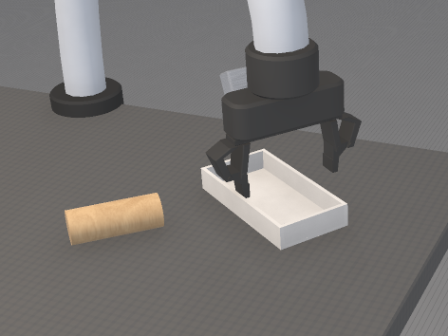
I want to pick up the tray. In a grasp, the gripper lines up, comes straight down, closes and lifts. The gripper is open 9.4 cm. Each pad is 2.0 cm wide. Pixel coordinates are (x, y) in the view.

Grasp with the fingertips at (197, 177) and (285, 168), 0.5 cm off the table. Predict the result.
It slips out as the fingers close.
